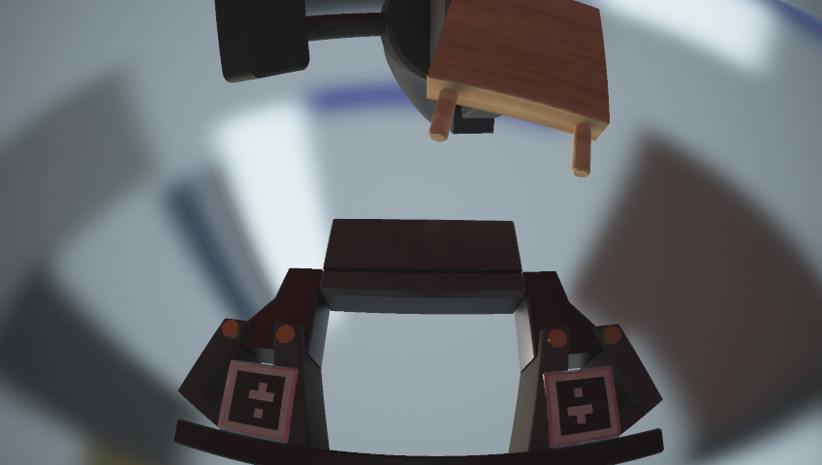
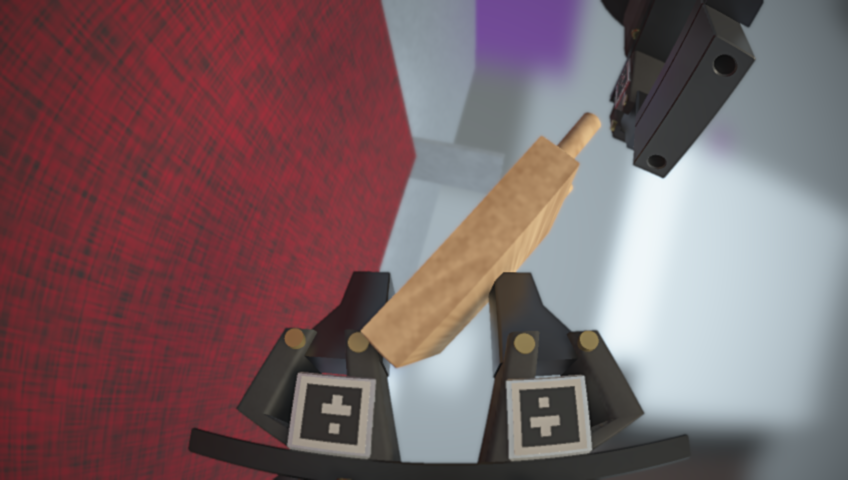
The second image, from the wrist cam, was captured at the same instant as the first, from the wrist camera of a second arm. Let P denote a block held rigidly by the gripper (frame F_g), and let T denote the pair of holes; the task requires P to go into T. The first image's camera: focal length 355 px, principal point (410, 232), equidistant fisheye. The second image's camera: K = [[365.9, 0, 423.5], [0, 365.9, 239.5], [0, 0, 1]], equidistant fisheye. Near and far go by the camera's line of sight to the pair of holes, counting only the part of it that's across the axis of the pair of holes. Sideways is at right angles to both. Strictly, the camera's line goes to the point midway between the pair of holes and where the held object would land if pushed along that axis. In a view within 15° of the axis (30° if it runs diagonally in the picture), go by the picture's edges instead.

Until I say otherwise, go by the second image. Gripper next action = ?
Swing the block's rear end 25.0 deg to the right and 5.0 deg nearer to the camera, pivoting on its tip. Twist it 2.7 deg clockwise, as seen from its rear end. Shift the block 30.6 mm to the right and 12.8 mm nearer to the camera. Then push it straight in.
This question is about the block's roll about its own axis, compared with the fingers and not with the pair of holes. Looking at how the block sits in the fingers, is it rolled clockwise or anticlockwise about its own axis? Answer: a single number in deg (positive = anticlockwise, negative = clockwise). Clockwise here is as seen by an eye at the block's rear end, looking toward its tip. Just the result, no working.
11.9
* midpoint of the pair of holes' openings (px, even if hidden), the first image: (423, 231)
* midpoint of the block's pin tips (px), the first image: (511, 154)
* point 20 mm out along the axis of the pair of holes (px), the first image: (423, 184)
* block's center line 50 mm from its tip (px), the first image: (526, 31)
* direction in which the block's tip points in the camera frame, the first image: [-0.25, 0.94, -0.25]
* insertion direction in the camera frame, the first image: [-0.03, 0.79, -0.61]
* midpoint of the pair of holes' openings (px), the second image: (688, 119)
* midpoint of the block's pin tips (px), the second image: (579, 156)
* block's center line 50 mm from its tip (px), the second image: (464, 287)
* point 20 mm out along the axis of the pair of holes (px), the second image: (691, 177)
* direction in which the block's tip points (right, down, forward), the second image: [0.68, -0.73, 0.05]
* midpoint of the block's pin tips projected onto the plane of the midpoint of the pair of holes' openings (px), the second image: (582, 139)
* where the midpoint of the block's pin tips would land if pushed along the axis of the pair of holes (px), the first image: (516, 173)
